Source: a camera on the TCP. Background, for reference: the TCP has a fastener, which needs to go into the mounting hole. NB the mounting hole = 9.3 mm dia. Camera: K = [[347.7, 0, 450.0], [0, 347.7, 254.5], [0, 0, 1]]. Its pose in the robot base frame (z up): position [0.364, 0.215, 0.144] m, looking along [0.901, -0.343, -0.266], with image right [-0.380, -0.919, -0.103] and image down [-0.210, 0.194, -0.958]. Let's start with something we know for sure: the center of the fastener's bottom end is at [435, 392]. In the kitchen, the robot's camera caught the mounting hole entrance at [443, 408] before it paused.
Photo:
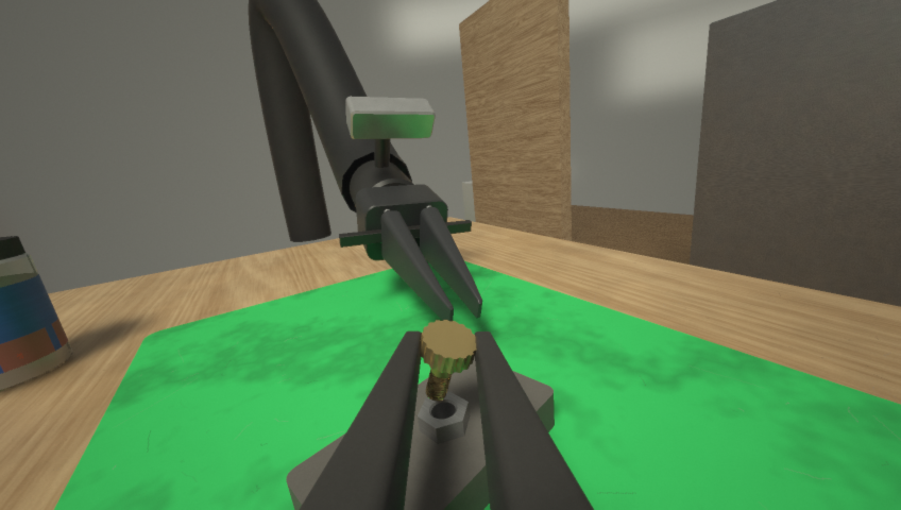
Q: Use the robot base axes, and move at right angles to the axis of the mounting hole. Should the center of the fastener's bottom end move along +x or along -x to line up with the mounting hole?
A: +x
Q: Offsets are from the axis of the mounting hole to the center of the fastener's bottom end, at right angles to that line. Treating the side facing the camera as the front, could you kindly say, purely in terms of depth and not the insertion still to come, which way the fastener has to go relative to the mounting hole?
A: Toward the back
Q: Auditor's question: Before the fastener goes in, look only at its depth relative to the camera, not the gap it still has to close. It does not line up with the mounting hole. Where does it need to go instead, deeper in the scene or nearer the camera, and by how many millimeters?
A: Deeper in the scene, 2.0 mm
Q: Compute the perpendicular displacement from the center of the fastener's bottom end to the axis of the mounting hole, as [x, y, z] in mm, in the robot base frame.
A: [1.4, -2.5, 0.0]
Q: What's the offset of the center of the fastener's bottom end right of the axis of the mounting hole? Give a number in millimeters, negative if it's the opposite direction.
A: -2.0
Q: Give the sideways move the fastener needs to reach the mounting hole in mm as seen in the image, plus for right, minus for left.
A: +2.0 mm
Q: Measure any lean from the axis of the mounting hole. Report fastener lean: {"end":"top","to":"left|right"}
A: {"end":"top","to":"right"}
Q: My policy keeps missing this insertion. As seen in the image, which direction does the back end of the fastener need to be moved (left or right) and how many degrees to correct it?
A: Left, 15.9 degrees
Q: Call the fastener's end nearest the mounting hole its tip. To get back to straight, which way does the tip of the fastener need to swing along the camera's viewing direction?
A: Toward the camera
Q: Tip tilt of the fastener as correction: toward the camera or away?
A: As correction, the tip should be tilted 13.9° toward the camera.
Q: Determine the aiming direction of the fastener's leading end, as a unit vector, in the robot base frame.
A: [0.30, 0.20, -0.93]
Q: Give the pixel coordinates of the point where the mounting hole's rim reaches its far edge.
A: [442, 400]
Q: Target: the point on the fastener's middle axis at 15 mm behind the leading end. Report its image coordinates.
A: [443, 363]
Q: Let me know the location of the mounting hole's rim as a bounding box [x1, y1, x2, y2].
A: [431, 400, 455, 417]
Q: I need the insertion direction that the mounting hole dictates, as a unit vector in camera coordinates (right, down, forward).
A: [0.10, 0.96, 0.27]
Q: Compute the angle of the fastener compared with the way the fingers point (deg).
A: 80.1
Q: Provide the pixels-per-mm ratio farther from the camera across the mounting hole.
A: 1.8
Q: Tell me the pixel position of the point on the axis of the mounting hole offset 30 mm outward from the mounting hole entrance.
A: [434, 338]
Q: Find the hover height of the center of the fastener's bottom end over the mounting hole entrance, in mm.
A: 9.0
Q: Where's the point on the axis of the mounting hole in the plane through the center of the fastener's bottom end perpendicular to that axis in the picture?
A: [440, 388]
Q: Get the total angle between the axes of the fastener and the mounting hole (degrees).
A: 21.0
